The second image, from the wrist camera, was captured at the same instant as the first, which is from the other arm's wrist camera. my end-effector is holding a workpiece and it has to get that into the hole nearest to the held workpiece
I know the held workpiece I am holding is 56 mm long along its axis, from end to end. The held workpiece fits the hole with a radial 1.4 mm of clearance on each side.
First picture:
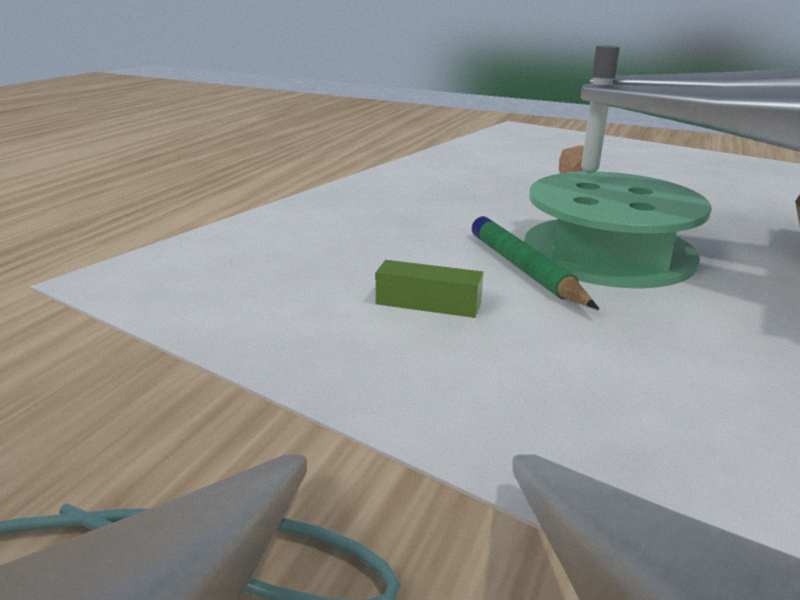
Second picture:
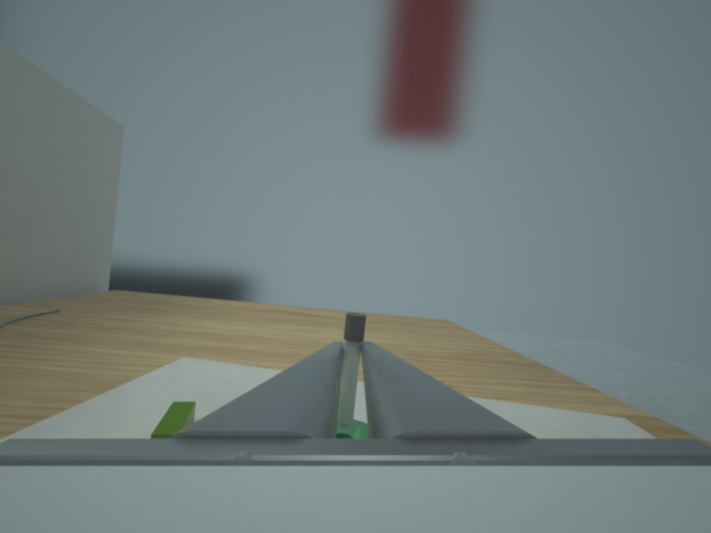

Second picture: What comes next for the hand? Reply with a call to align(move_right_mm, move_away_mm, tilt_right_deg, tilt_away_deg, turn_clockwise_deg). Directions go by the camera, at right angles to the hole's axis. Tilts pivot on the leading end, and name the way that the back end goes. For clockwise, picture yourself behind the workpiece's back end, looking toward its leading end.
align(-0.1, -0.3, 0, 0, 0)

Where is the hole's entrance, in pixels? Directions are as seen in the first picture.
(588, 185)

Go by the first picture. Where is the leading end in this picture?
(589, 173)

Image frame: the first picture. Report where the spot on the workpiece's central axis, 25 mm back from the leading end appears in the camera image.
(597, 119)

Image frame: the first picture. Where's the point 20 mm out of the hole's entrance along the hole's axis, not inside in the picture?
(594, 143)

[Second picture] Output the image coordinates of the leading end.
(344, 426)

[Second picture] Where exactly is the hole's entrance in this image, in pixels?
(342, 439)

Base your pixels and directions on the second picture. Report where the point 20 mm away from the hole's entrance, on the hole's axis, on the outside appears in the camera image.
(346, 399)

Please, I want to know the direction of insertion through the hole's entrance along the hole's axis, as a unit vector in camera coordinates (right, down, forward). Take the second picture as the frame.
[-0.10, 0.99, 0.01]

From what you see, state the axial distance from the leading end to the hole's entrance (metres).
0.006 m

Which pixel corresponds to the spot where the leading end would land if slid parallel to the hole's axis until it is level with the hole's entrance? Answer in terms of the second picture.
(342, 438)

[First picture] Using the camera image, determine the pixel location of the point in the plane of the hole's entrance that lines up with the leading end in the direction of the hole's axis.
(587, 185)
